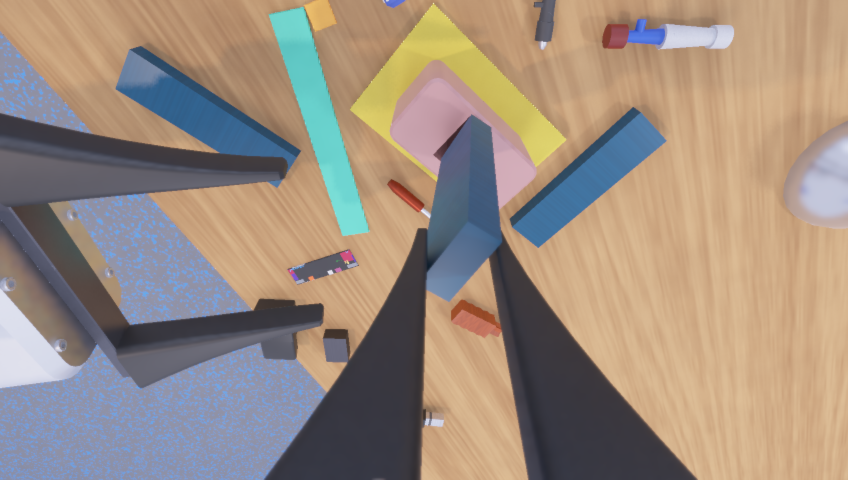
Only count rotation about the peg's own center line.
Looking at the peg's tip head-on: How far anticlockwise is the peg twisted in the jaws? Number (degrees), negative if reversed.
31
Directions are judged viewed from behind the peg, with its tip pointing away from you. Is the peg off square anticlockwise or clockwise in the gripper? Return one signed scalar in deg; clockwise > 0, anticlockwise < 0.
31
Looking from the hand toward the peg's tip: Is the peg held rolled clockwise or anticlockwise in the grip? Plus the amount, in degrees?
31 degrees clockwise
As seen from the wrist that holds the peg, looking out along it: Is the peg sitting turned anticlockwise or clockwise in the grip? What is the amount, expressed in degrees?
31 degrees clockwise
